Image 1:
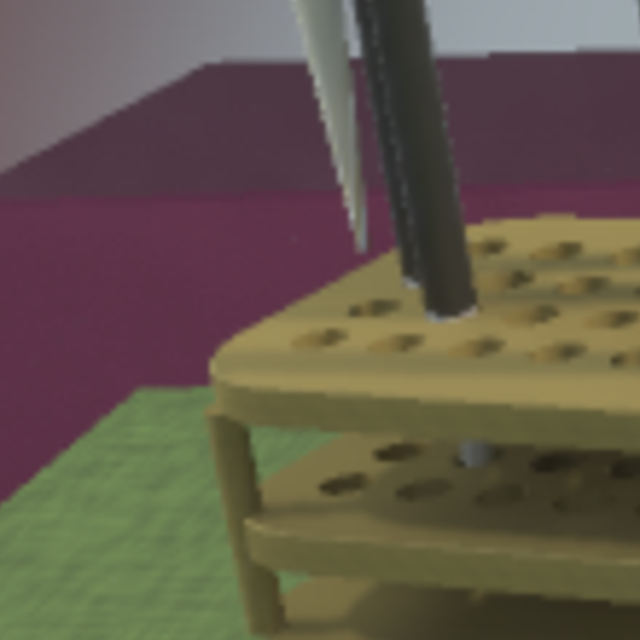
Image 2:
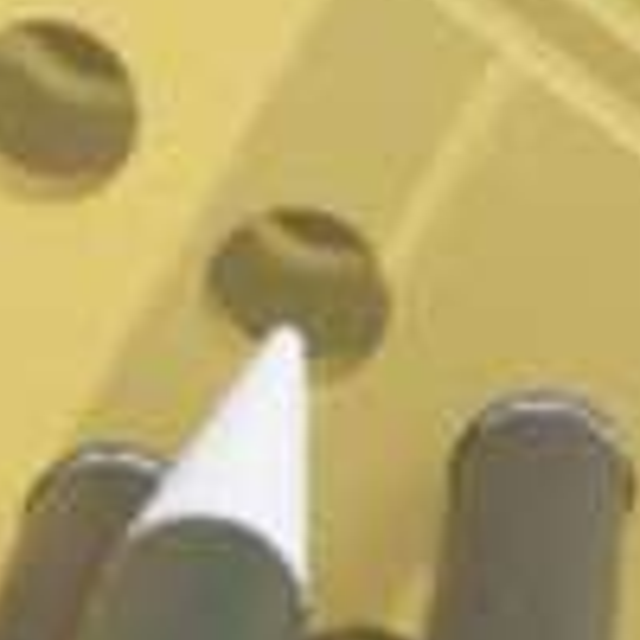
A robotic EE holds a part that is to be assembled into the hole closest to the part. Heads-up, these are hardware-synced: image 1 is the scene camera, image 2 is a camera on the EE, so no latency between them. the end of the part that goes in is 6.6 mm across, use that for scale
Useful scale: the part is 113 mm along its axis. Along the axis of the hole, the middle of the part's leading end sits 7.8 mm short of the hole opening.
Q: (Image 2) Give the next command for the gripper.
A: It's lined up and straight, so guide it straight in.
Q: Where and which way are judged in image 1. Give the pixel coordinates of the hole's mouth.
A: (375, 308)
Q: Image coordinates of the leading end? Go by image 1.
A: (364, 249)
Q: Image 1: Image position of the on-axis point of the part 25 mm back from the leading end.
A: (328, 57)
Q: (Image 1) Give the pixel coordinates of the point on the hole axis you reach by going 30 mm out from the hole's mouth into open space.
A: (332, 79)
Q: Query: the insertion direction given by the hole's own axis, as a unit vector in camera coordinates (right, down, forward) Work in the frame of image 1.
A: [0.14, 0.90, 0.40]
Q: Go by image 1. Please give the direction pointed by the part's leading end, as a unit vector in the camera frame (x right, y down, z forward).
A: [0.14, 0.90, 0.40]
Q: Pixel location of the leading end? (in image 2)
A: (284, 347)
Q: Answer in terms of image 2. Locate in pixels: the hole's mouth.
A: (295, 299)
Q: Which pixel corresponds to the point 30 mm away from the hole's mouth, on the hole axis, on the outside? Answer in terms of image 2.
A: (229, 502)
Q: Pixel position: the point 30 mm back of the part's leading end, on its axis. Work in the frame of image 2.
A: (216, 563)
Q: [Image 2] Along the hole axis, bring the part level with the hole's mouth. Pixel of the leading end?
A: (299, 299)
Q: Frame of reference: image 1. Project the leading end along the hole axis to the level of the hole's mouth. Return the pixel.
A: (375, 307)
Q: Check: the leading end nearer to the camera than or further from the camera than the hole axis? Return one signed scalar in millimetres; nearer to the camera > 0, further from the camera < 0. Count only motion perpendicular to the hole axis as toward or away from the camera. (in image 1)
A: 0
